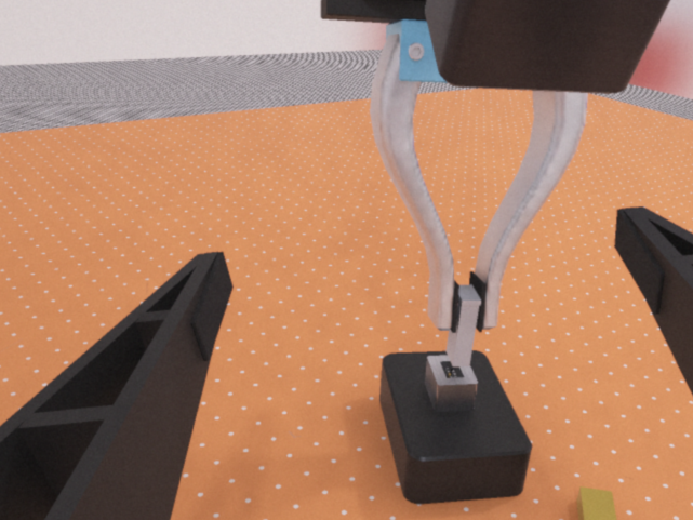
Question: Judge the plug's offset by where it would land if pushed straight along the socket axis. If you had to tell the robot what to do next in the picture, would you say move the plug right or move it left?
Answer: I'd say move it left.

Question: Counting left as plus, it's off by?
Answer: -1.6 mm
